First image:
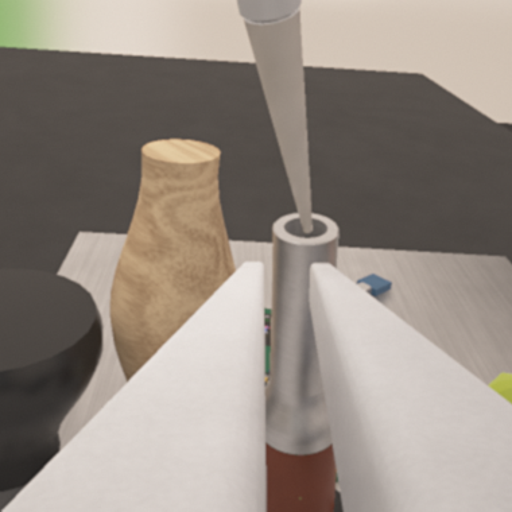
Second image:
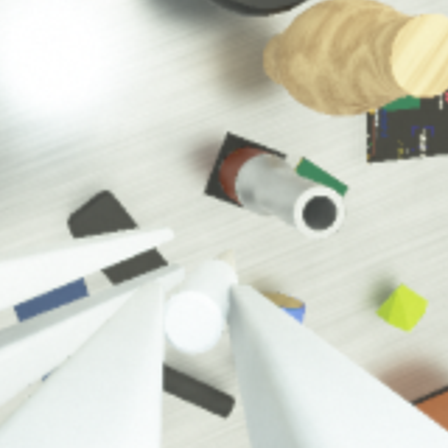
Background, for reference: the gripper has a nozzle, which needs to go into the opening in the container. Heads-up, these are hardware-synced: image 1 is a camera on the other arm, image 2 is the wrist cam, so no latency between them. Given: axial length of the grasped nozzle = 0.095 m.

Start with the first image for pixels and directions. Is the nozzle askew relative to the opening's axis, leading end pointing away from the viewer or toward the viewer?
Away
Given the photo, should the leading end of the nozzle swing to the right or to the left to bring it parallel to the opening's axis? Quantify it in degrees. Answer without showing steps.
Left, 9°
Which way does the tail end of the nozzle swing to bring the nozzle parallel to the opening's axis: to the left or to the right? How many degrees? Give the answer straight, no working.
Right, 9°
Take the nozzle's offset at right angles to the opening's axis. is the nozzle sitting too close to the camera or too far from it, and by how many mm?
too close to the camera, 36 mm
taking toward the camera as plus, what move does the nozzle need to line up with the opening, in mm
-36 mm
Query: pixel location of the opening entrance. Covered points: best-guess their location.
(305, 227)
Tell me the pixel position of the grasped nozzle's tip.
(307, 229)
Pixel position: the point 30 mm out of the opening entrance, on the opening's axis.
(310, 127)
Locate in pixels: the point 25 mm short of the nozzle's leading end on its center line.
(292, 139)
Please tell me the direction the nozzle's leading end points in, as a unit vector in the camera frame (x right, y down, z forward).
[0.18, 0.77, 0.61]
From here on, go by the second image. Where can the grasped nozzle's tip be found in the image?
(230, 252)
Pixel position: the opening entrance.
(319, 213)
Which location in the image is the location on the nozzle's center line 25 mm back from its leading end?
(224, 264)
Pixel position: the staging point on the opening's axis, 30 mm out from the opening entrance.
(353, 230)
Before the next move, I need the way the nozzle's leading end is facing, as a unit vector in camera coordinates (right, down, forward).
[0.19, -0.07, 0.98]
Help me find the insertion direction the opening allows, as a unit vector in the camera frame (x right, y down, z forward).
[-0.09, -0.17, 0.98]
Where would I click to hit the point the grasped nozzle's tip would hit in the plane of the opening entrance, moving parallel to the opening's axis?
(219, 239)
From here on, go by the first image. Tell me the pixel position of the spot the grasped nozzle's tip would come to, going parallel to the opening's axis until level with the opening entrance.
(304, 299)
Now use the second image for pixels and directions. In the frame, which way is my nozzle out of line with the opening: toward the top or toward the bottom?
bottom
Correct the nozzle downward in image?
No
